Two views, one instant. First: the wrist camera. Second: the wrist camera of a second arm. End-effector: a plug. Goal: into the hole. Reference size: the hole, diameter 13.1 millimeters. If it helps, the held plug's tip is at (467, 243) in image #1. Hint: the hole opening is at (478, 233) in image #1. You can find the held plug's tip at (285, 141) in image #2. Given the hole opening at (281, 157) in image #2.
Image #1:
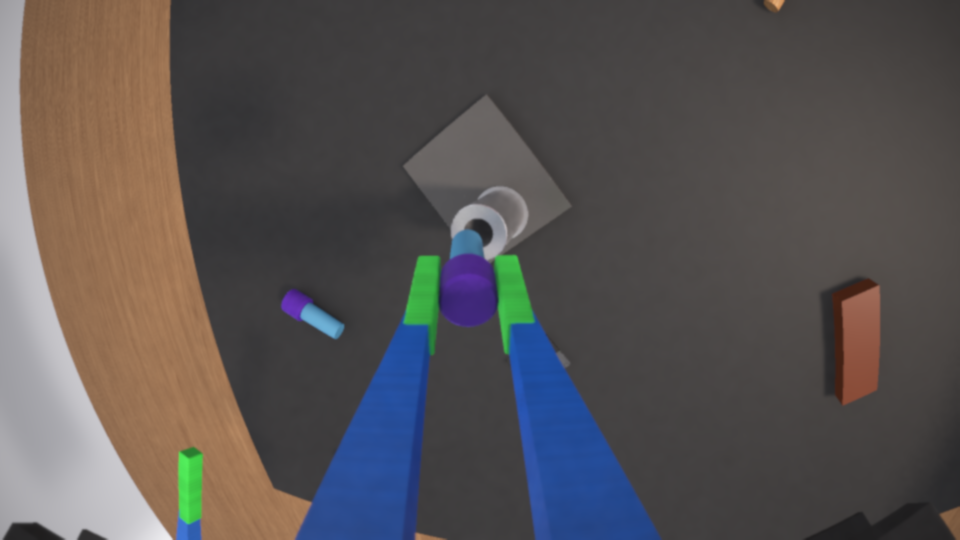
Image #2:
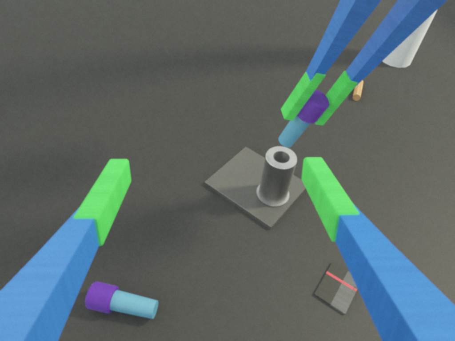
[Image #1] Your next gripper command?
Swing the plug's back end 17° left and 7° up in the image, pivoting on its leading end. Then guide it straight in.
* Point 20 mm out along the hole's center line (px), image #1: (464, 245)
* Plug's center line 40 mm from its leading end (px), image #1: (468, 294)
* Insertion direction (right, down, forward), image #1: [0.26, -0.31, 0.91]
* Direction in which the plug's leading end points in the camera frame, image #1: [-0.04, -0.44, 0.90]
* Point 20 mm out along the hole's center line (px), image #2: (286, 138)
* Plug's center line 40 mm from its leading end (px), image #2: (314, 103)
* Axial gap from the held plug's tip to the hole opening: 16.8 mm
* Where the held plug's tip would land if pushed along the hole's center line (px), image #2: (281, 157)
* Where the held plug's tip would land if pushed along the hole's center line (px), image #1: (478, 233)

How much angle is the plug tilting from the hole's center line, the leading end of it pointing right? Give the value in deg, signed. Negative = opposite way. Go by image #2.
-18
